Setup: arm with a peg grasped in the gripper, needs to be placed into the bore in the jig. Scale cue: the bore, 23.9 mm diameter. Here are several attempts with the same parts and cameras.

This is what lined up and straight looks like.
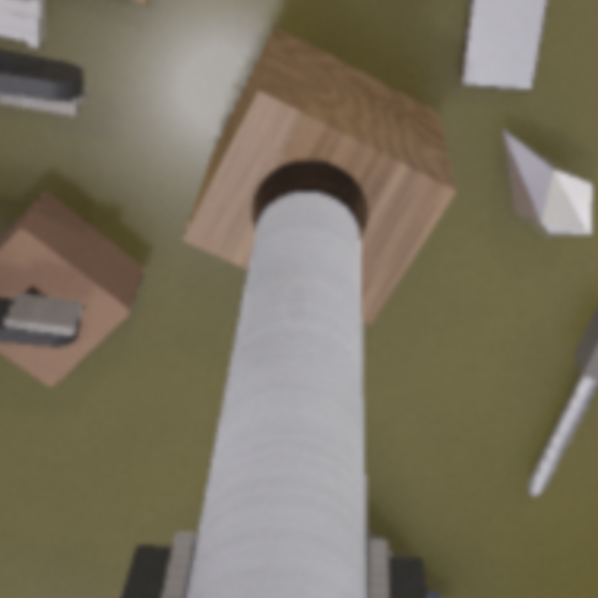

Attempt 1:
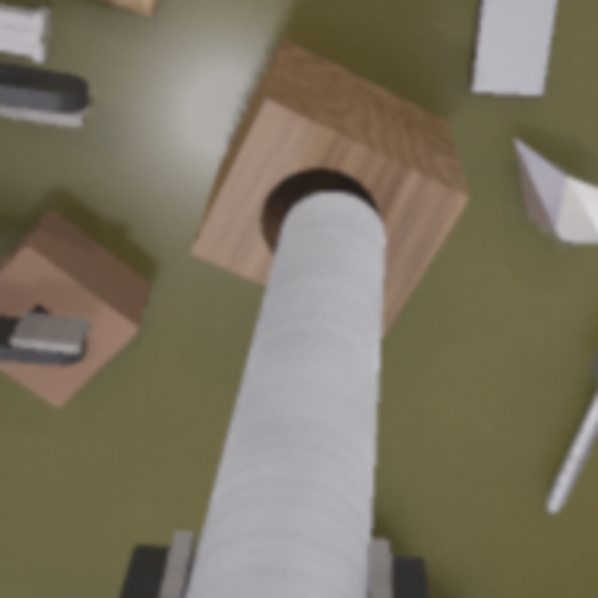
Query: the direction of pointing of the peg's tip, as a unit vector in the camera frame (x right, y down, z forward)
[0.02, -0.50, 0.87]
